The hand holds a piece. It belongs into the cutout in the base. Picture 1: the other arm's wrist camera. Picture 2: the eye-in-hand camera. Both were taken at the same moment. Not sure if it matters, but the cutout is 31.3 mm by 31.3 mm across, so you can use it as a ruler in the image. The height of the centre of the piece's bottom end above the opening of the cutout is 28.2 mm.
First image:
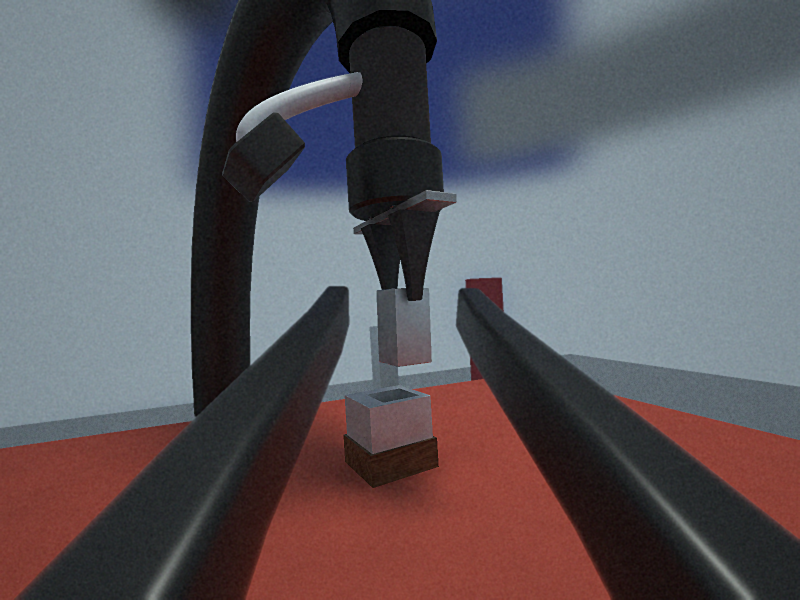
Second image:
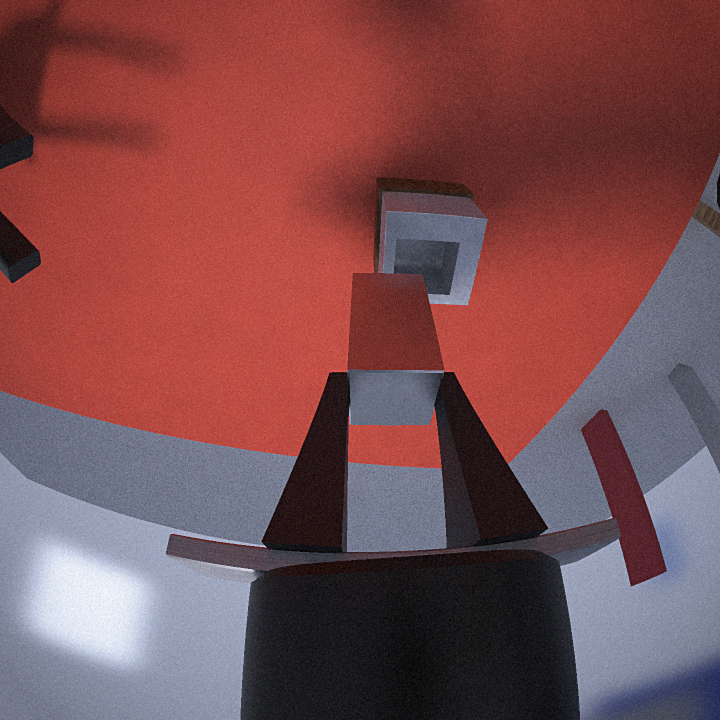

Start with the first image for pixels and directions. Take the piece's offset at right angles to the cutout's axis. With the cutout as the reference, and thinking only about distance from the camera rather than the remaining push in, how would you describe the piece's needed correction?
Further from the camera
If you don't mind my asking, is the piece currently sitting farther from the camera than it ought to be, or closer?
closer
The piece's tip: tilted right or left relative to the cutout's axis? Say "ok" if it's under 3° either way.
ok
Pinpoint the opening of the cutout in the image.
[392, 395]
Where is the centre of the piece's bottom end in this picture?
[404, 362]
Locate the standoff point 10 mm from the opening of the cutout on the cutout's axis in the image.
[391, 382]
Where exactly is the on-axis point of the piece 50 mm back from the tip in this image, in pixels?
[402, 295]
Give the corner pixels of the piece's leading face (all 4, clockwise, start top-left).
[380, 362], [410, 358], [430, 362], [398, 366]
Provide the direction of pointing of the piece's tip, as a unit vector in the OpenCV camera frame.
[0.04, 1.00, 0.01]
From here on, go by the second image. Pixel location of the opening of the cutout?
[425, 268]
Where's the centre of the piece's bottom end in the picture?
[386, 300]
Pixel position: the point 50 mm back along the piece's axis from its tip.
[392, 390]
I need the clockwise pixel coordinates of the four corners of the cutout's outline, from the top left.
[396, 238], [459, 242], [449, 294], [391, 292]
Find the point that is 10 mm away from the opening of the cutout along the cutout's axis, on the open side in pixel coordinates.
[428, 278]
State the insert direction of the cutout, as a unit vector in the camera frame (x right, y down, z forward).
[0.00, -0.70, 0.71]
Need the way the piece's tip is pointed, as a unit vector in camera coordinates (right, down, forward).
[0.01, -0.72, 0.70]
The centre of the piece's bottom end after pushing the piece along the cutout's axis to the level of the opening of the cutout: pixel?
[382, 268]
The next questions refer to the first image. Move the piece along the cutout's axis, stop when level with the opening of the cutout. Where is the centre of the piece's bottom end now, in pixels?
[407, 400]
